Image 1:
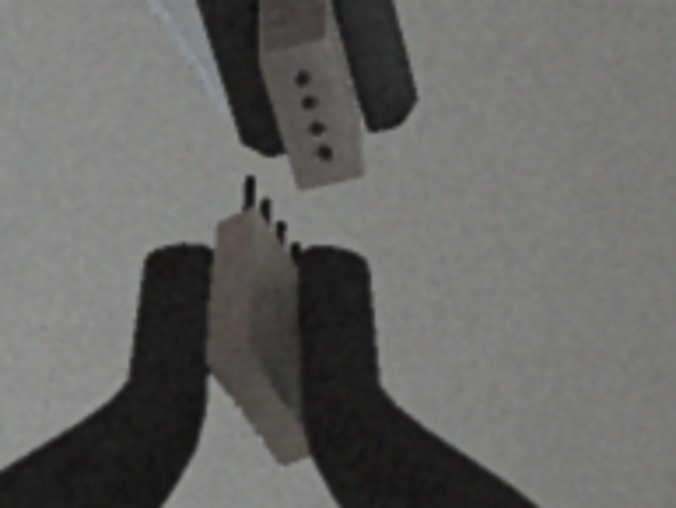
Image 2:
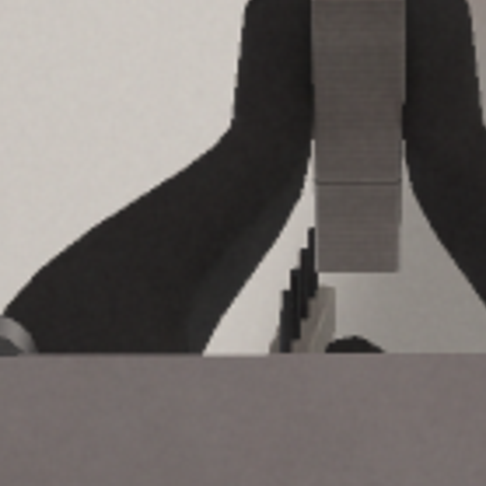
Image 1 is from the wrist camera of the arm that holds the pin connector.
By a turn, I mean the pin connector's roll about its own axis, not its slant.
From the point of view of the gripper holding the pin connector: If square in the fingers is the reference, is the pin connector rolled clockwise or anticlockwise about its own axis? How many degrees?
Anticlockwise, 31.2°
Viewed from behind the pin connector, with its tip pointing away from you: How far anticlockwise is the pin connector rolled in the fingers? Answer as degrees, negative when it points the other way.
+31.2
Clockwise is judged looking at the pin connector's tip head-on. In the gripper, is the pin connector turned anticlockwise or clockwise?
Clockwise
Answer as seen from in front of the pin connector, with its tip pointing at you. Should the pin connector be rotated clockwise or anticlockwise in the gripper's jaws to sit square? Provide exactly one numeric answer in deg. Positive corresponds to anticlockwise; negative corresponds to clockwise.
+31.2
